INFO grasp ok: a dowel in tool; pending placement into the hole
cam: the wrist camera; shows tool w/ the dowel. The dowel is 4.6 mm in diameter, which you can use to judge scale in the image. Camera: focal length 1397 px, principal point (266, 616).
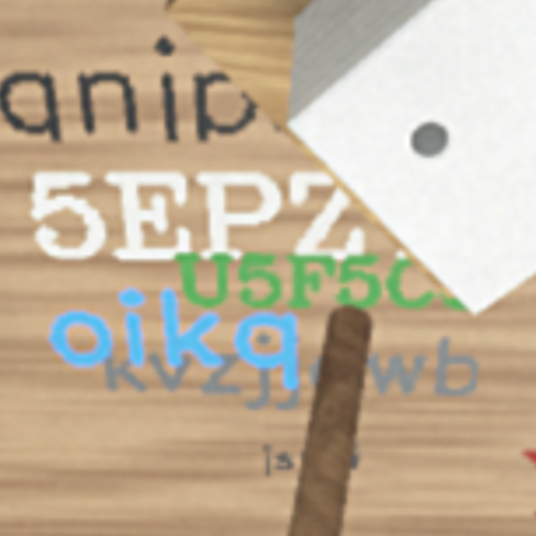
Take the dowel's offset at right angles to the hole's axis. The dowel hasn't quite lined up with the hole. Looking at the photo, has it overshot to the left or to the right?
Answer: It has overshot to the left.

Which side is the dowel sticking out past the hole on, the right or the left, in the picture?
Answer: left

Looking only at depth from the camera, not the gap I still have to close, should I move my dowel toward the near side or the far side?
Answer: Toward the far side.

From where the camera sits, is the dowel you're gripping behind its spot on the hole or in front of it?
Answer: In front

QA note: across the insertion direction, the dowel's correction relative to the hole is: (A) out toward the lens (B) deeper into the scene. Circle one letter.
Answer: B

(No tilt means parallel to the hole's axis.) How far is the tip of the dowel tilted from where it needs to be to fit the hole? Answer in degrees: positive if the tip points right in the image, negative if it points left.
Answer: +6°

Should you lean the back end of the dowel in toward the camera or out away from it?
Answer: toward

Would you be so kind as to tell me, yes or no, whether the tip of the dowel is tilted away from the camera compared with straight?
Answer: No
